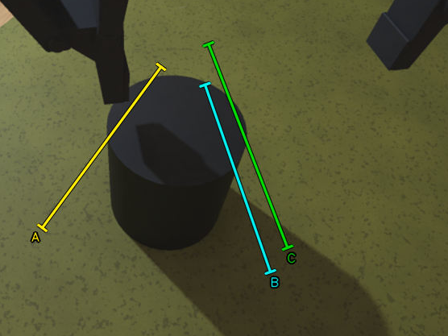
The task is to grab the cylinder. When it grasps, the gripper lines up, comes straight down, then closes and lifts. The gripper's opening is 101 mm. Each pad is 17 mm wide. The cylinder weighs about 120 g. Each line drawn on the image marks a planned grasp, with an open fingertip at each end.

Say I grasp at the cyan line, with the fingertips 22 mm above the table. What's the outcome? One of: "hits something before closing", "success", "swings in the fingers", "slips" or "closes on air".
slips
